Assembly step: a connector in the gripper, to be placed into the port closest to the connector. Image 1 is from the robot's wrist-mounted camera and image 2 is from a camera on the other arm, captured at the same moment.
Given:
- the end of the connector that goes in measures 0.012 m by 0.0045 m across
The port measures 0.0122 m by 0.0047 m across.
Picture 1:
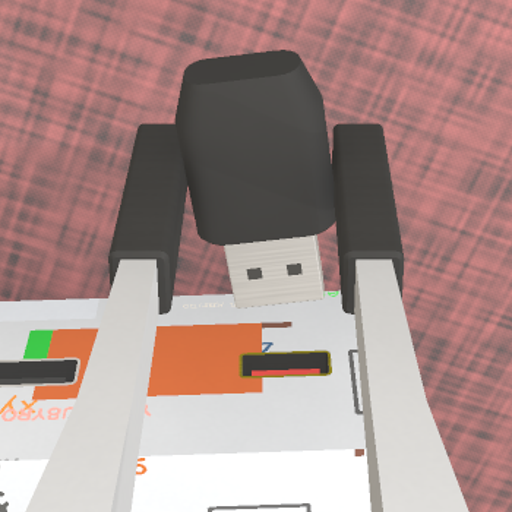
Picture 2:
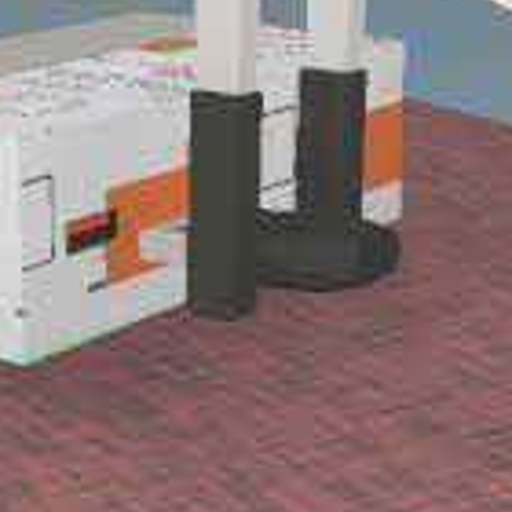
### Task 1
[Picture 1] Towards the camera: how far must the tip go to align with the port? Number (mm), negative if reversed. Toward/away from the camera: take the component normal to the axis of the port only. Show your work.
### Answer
Picture 1: tip at (280, 294), port at (285, 364)
Picture 2: tip at (159, 237), port at (92, 231)
Let g be the gap along the axis, d the offset away from picture 1's camera, and s the offset to the right in picture 1
s ≈ -0.4 mm
In picture 1 it looks 9.2 mm out along the axis: 0.78 g + 0.63 d = 9.2
In picture 2 it looks -1.1 mm across the axis (down is positive): 0.95 d + 0.33 s = -1.1
Solving: g = 12.6 mm, d = -1.0 mm
Final answer: -1.0
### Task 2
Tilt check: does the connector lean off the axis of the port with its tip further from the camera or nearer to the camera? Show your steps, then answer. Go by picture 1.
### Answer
Tip at (280, 294)
30 mm back along its center line: (248, 105)
If it were straight, that would be at (274, 96)
The difference has a component of 6.2 px nearer to the camera
At about 3.63 px/mm, that's 6.2 / 3.63 = 1.7 mm
Its back end leans asin(1.7 / 30) = 3° that way, so its tip points further from the camera
Final answer: Further
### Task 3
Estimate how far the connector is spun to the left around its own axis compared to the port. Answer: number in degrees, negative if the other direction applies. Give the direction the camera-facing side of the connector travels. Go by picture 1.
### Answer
1
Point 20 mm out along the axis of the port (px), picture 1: (282, 244)
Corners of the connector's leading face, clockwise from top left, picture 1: (236, 288), (323, 279), (324, 300), (235, 309)
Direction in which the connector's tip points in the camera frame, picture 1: [0.13, 0.86, 0.49]
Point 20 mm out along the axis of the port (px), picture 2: (197, 252)
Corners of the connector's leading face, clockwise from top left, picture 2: (137, 230), (179, 214), (181, 243), (138, 260)
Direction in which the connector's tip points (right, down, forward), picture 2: [-0.82, -0.05, 0.57]
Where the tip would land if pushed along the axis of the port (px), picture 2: (94, 224)
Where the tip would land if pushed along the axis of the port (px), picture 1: (282, 369)
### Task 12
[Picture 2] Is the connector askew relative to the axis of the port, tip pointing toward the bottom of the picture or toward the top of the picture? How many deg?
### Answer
5 deg down
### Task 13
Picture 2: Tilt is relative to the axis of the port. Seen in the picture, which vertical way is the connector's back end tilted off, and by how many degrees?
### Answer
Up, 5°
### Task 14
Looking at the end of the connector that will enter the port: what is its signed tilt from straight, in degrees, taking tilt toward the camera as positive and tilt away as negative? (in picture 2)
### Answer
5°
